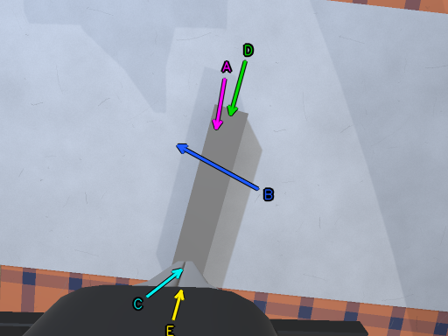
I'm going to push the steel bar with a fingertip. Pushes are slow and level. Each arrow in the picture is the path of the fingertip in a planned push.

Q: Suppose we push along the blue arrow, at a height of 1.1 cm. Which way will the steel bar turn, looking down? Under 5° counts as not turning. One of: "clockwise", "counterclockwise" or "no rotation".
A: counterclockwise
